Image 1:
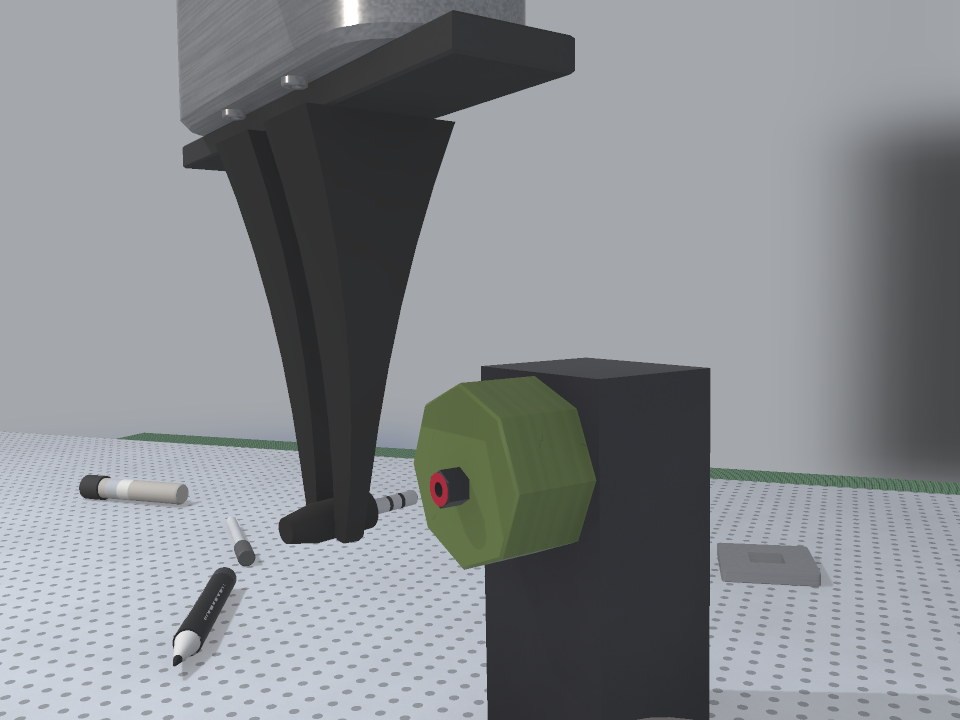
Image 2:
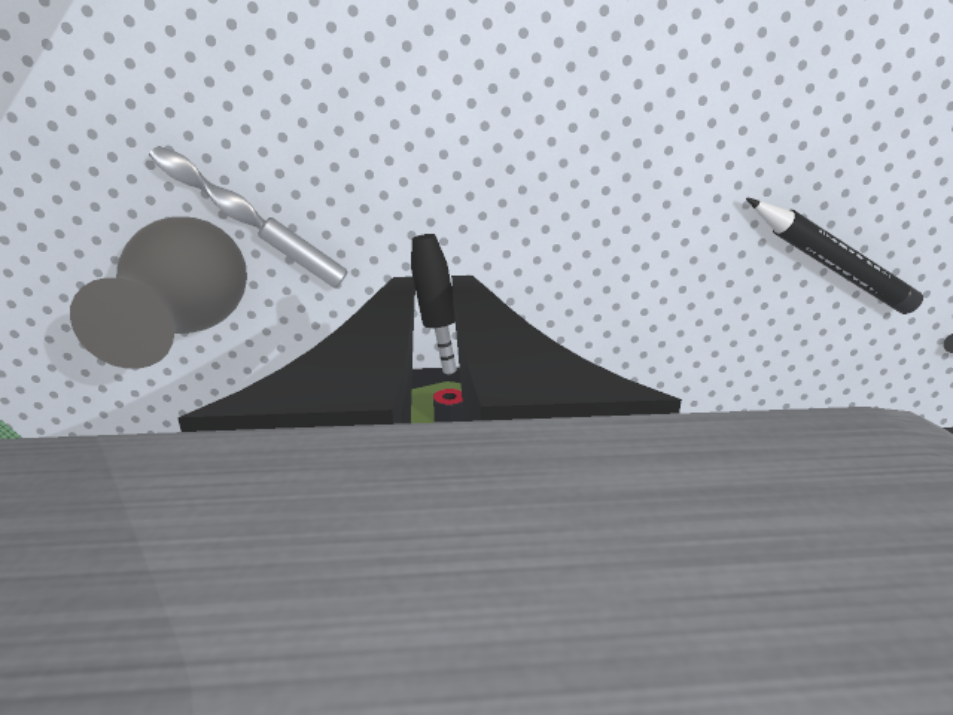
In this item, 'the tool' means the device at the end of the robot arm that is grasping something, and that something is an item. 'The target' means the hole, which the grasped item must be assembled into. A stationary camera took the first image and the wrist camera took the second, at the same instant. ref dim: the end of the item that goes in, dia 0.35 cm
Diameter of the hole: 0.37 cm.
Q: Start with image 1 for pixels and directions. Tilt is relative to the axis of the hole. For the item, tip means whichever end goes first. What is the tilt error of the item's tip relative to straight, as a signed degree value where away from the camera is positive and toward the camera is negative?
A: +8°
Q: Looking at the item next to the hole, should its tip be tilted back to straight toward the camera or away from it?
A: Its tip should be tilted back toward the camera.
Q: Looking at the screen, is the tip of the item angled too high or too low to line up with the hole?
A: Too high
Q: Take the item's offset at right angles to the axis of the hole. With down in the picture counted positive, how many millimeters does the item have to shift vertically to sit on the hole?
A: -1 mm
